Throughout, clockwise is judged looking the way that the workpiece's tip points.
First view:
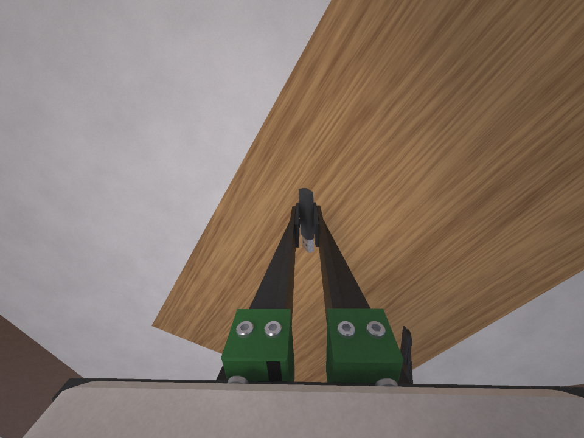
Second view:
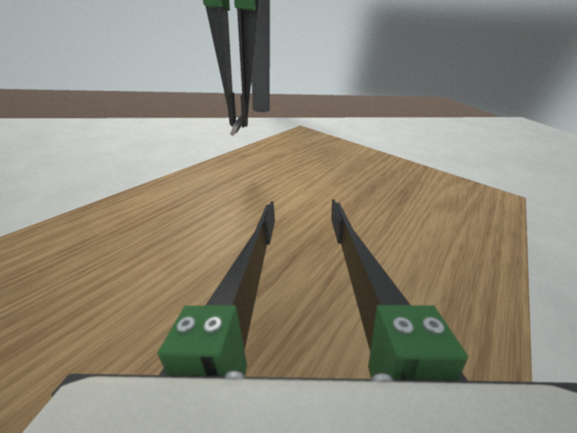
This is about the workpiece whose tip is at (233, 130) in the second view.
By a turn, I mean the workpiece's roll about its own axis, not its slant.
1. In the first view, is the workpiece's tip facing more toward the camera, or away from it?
away
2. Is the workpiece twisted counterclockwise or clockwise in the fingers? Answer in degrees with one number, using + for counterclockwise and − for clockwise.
25.7
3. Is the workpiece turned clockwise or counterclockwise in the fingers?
counterclockwise
